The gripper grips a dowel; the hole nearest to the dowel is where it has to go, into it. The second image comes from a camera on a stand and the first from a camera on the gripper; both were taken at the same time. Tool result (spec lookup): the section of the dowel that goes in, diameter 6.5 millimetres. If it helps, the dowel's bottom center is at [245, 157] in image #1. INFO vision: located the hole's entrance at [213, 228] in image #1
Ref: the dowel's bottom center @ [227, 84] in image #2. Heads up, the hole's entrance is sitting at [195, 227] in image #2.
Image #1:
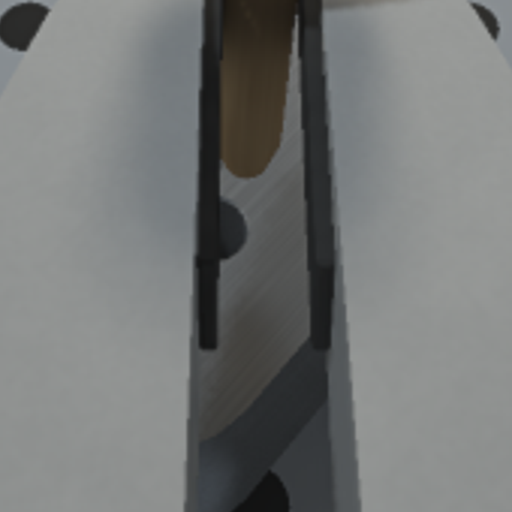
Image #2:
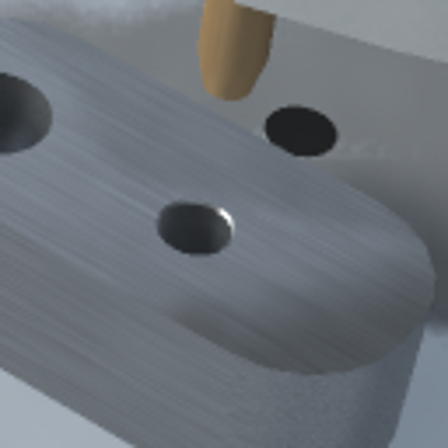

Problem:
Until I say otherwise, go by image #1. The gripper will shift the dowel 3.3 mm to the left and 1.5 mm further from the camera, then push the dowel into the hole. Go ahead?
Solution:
No. Tilt the dowel's tail end 3 degrees to the left, pivoting on its bottom. Then make that move, and slide it straight in.
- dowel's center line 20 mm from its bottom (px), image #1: [257, 27]
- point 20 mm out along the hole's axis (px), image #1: [211, 114]
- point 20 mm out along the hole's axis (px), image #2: [224, 68]
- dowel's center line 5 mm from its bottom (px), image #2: [234, 41]
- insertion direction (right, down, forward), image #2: [-0.15, 0.63, 0.76]
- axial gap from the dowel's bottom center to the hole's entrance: 15.0 mm
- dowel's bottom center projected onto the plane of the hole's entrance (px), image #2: [205, 202]
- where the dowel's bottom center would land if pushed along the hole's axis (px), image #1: [245, 241]
